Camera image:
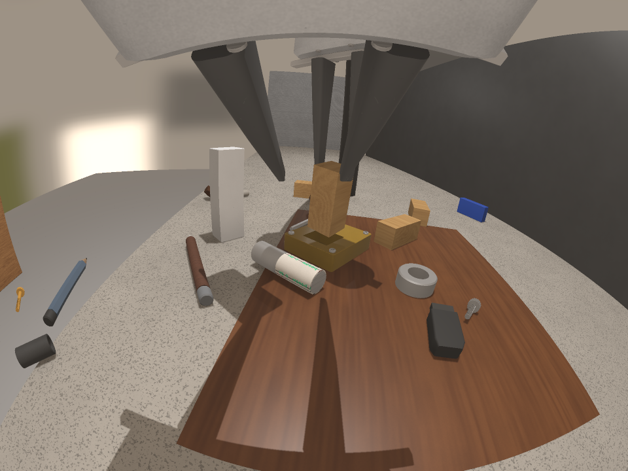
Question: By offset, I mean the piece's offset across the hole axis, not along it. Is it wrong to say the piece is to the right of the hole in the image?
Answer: No
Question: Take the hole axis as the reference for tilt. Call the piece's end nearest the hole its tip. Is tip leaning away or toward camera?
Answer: away
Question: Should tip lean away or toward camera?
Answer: toward
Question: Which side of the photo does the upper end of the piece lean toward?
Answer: The right.
